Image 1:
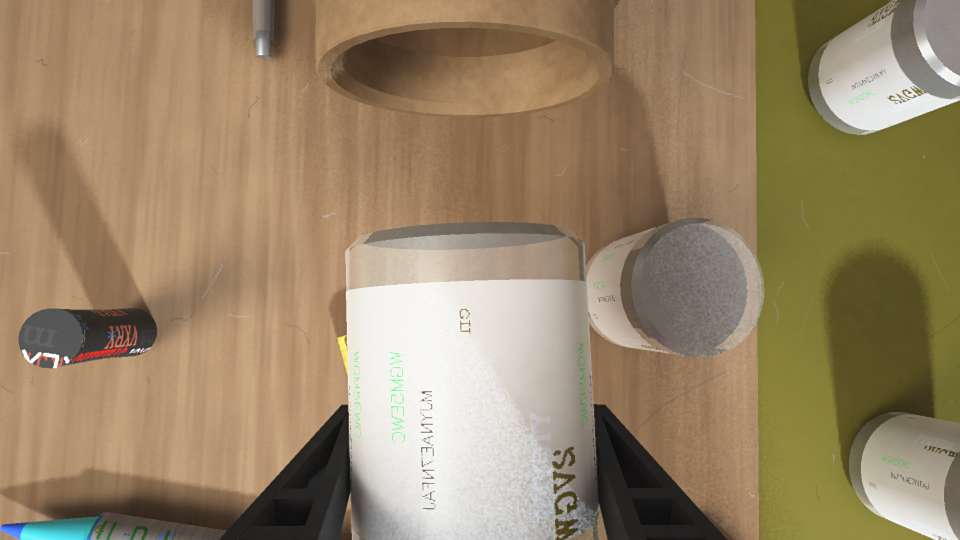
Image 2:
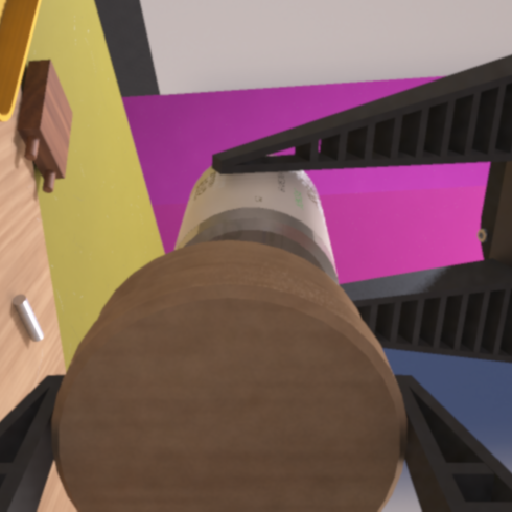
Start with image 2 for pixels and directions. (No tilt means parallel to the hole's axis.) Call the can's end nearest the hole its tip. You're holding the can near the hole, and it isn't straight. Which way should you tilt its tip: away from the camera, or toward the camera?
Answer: toward
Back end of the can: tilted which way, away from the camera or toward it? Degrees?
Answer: Toward the camera, 2.1°
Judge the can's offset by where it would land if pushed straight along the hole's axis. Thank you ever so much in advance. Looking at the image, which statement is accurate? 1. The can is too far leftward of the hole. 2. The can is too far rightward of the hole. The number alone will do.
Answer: 2
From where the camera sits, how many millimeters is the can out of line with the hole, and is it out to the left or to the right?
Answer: 5.1 mm, to the right
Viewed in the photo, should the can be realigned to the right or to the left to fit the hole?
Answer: Left
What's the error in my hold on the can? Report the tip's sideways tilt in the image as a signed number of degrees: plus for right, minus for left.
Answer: -2.6°
